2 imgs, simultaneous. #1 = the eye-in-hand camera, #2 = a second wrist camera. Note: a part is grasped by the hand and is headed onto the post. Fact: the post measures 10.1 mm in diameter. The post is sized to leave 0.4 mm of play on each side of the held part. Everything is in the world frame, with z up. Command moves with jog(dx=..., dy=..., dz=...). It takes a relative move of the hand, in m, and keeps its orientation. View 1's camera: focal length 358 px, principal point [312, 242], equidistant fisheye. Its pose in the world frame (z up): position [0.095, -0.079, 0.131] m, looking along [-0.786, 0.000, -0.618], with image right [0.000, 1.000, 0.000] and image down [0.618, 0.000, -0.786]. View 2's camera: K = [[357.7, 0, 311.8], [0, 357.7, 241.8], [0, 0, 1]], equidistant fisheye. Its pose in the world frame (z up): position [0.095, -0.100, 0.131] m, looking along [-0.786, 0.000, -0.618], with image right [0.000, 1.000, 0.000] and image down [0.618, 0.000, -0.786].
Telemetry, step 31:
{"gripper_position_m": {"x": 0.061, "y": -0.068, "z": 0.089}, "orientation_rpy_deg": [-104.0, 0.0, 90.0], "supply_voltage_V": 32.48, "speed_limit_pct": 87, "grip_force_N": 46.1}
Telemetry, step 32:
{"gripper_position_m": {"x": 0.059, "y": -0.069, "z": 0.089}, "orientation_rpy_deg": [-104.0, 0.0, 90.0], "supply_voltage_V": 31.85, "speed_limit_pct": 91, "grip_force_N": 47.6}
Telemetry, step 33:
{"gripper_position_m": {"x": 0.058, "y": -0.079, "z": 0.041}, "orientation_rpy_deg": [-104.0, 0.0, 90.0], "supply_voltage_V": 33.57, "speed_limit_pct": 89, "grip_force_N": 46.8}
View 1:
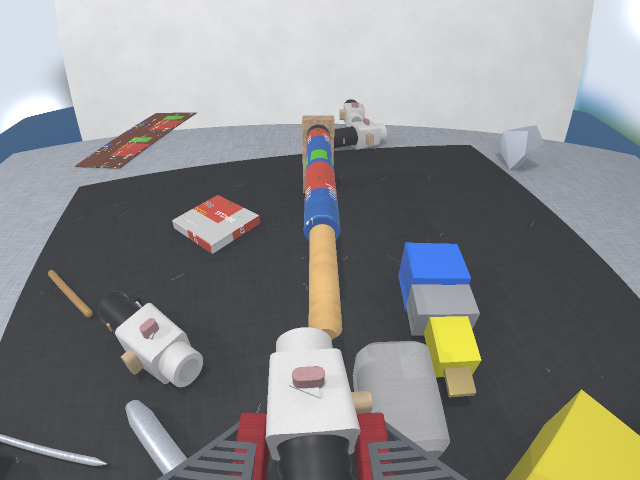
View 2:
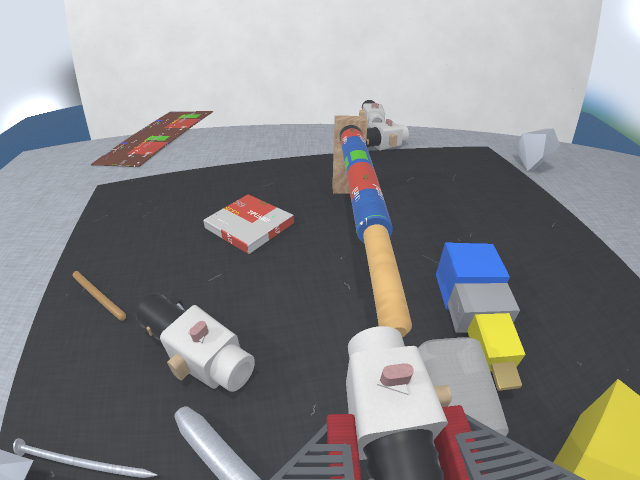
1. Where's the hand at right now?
{"x": 0.058, "y": -0.079, "z": 0.041}

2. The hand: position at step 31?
{"x": 0.061, "y": -0.068, "z": 0.089}
